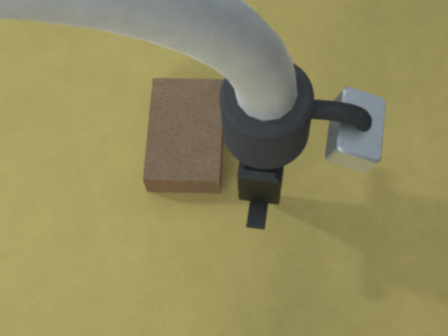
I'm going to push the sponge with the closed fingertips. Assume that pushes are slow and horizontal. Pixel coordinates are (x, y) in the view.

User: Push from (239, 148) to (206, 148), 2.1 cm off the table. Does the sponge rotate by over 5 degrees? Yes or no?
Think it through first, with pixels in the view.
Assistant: In the view, it goes mostly left.
The center of mass is at (186, 134).
The push's line passes below the center of mass.
Pushing left, below the center of mass, turns it clockwise.
Answer: Yes
